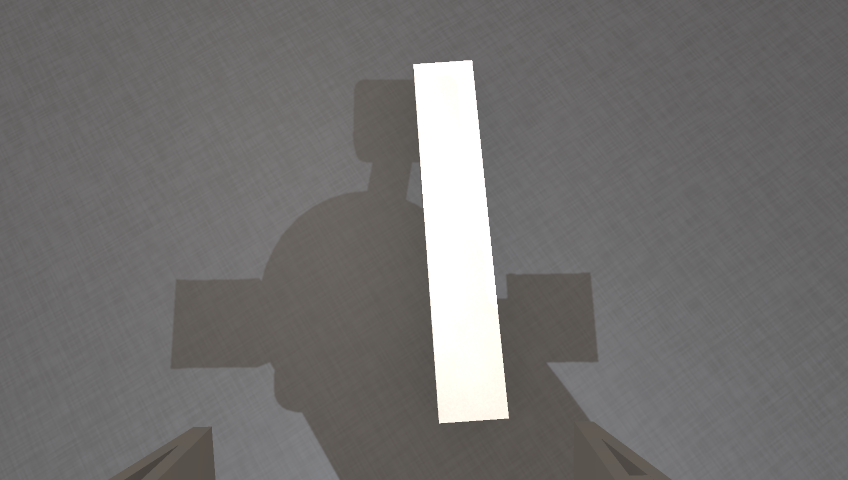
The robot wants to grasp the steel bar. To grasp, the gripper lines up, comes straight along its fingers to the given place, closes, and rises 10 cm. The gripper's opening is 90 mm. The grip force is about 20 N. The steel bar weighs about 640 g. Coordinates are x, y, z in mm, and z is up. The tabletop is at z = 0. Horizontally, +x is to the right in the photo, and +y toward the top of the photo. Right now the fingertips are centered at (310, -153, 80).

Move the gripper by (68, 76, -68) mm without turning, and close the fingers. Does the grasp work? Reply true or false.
false

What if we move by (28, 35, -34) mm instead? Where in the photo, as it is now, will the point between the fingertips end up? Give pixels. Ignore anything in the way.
(485, 320)

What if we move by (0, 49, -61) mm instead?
(406, 290)

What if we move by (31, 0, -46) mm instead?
(494, 427)

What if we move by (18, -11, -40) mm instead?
(458, 465)
